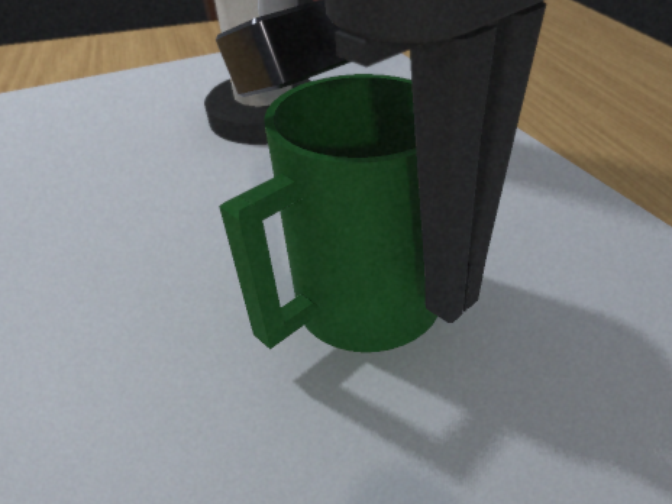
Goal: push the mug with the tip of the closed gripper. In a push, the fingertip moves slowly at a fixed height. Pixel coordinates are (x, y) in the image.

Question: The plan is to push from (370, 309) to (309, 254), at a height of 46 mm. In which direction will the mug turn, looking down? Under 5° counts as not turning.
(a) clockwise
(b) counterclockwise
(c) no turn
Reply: a
